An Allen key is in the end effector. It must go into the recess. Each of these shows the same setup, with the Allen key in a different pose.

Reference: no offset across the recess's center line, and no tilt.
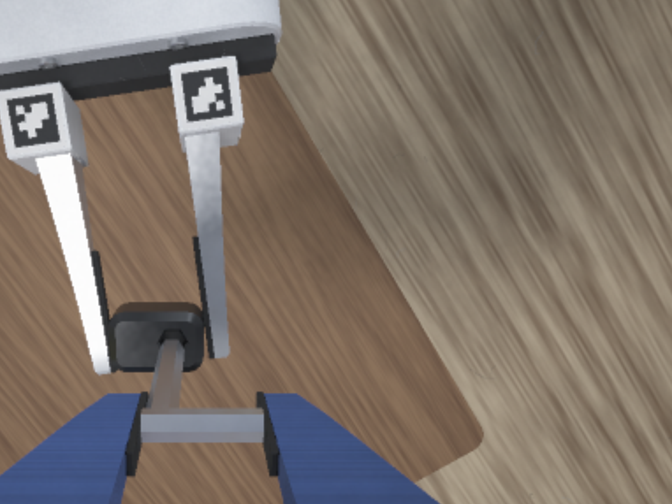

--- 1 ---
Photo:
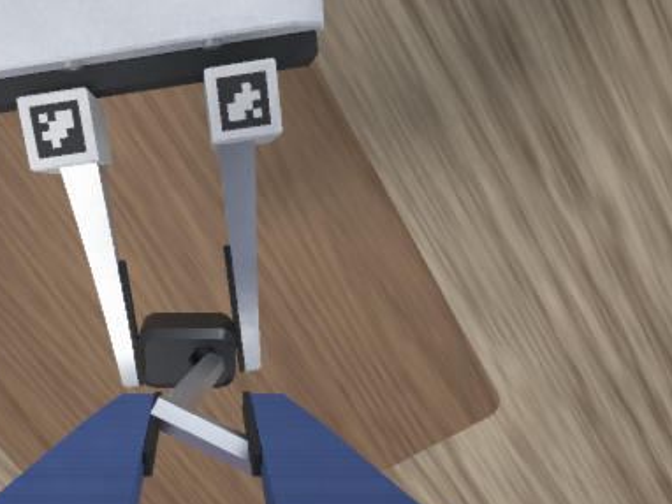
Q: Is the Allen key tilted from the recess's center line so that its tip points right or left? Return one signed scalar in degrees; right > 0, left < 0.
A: 9

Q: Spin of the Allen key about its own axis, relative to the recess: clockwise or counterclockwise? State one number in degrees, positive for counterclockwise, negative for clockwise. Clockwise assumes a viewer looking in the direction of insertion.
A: -24

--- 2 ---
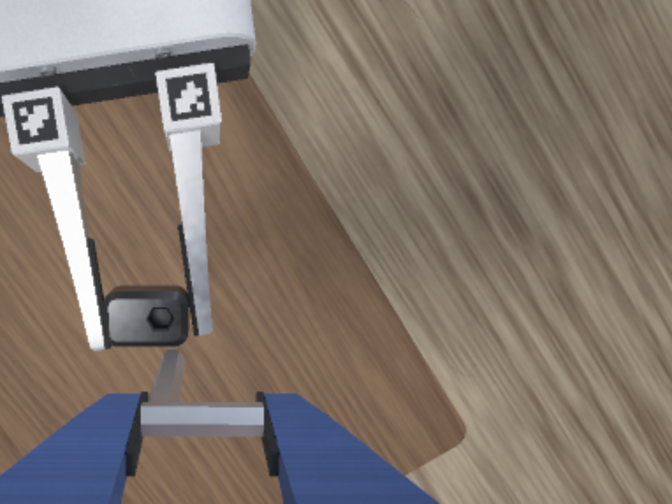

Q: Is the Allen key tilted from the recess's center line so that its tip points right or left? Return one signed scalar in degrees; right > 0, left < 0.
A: 0

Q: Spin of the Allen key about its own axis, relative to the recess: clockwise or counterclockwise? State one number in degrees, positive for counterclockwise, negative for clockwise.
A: 0

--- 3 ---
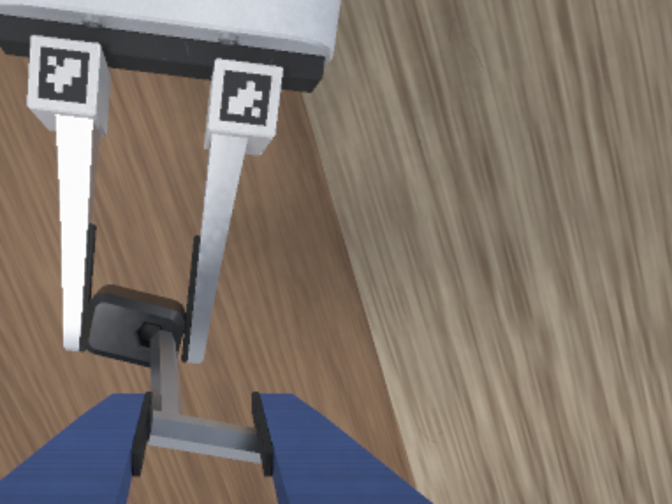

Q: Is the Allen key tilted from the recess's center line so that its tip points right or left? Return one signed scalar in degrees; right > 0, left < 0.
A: -4

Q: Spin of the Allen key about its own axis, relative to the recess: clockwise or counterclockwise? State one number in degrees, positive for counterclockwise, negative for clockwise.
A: 2

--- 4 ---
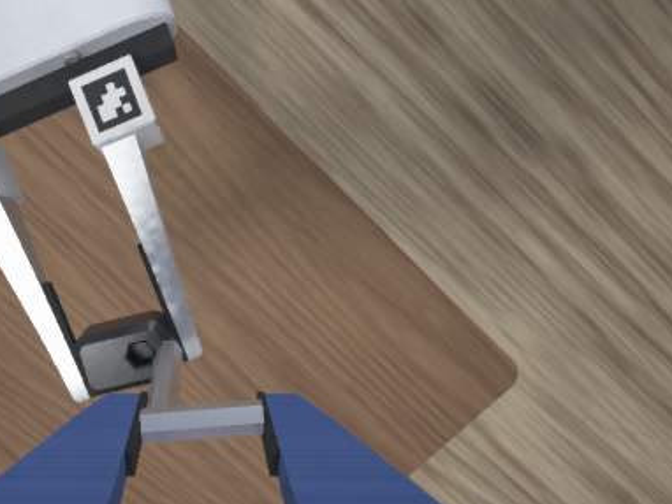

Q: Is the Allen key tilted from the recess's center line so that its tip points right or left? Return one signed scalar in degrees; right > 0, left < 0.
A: 0

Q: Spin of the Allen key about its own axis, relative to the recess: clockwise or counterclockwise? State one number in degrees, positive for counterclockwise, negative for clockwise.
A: -9
